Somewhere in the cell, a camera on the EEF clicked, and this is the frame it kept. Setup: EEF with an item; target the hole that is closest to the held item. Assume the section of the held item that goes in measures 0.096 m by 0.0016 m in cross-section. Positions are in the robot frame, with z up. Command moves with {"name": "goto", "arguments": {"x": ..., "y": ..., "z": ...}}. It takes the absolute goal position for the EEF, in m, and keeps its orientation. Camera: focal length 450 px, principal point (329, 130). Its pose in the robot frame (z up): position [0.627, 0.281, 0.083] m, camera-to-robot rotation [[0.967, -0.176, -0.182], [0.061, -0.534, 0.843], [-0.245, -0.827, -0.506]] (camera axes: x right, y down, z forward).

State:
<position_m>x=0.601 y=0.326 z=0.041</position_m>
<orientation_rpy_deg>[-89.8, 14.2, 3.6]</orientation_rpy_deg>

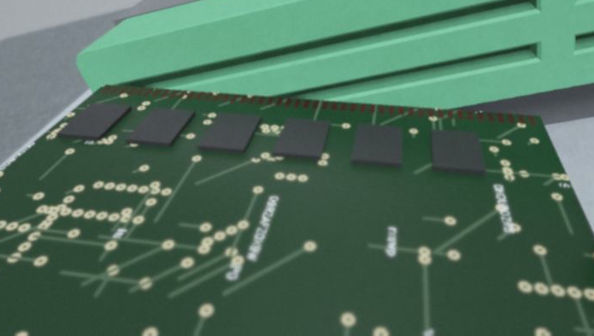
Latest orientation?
[-89.8, 14.2, 3.6]

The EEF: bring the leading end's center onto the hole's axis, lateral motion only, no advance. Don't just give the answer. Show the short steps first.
Now at x=0.601 y=0.326 z=0.041
Move by x=0.002 y=0.000 z=-0.003
x: 0.601 + 0.002 = 0.603
y: 0.326 + 0.000 = 0.326
z: 0.041 - 0.003 = 0.038
Answer: {"name": "goto", "arguments": {"x": 0.603, "y": 0.326, "z": 0.038}}

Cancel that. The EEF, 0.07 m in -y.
{"name": "goto", "arguments": {"x": 0.601, "y": 0.256, "z": 0.041}}
